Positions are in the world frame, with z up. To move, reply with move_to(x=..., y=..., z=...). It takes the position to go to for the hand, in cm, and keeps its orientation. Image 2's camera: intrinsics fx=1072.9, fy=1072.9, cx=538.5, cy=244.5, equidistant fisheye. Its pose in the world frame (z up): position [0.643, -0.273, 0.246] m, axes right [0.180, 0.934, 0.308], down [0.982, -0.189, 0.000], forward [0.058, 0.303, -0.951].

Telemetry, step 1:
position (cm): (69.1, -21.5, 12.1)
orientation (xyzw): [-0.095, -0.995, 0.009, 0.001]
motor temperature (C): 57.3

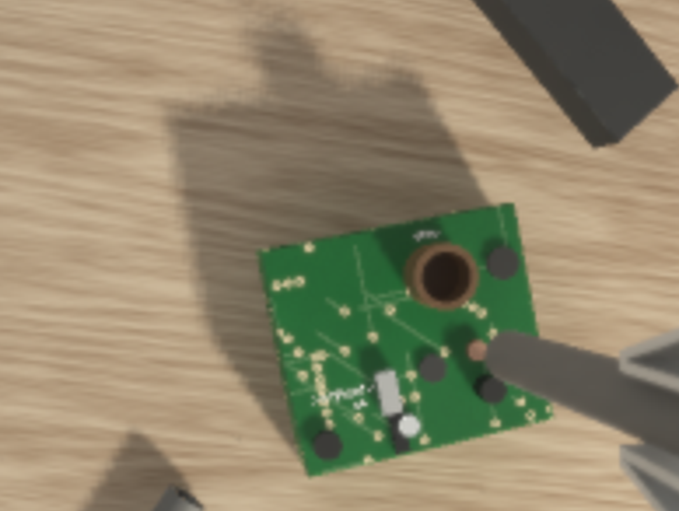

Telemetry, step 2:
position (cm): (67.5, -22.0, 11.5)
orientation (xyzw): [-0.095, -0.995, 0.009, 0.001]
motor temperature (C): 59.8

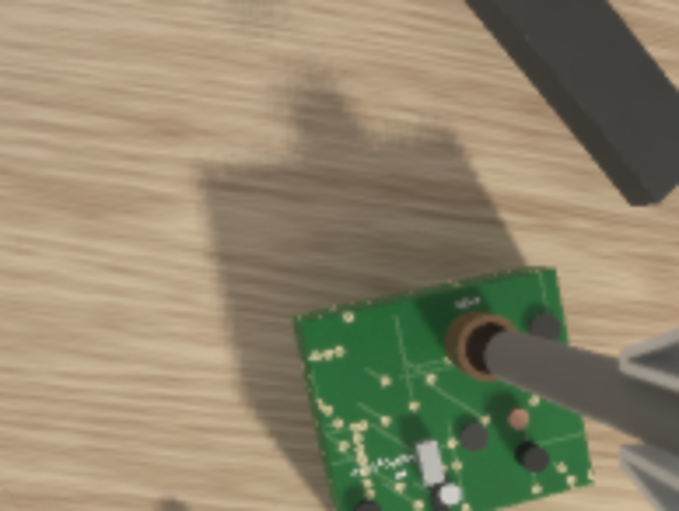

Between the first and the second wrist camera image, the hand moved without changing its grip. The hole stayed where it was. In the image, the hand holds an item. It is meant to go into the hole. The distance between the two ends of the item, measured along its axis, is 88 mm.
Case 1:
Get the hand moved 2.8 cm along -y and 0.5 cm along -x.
move_to(x=67.0, y=-24.8, z=11.5)

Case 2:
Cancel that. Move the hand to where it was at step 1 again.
move_to(x=69.1, y=-21.5, z=12.1)

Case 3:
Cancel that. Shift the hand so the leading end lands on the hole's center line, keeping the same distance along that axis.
move_to(x=67.5, y=-22.0, z=11.5)
